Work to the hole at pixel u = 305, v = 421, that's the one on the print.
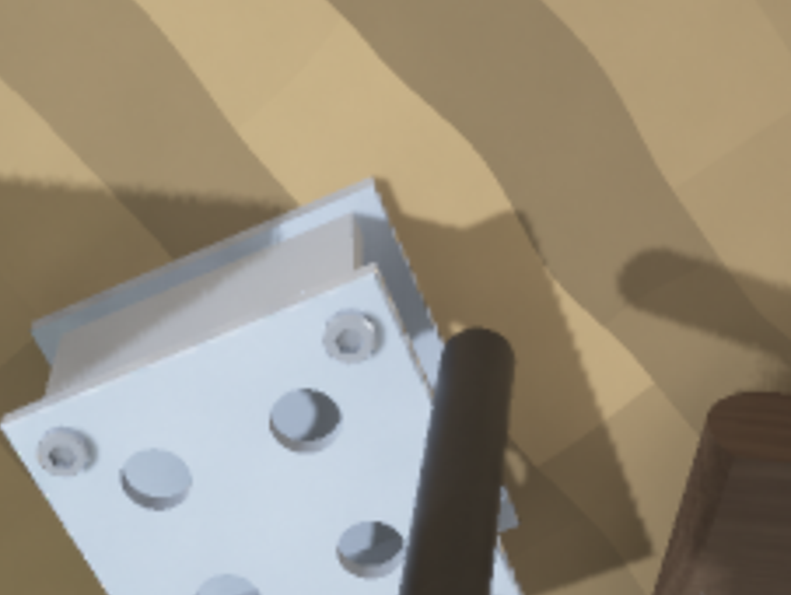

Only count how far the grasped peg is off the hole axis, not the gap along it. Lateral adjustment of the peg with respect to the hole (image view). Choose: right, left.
Left
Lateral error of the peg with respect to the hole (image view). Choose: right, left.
Right
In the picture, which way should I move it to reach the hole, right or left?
left
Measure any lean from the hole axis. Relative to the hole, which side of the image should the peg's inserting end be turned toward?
Left
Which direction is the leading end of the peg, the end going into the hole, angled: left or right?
right
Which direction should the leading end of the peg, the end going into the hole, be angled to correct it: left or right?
left
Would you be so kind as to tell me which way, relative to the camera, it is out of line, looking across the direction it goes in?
Toward the camera
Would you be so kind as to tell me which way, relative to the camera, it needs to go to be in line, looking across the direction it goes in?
Away from the camera
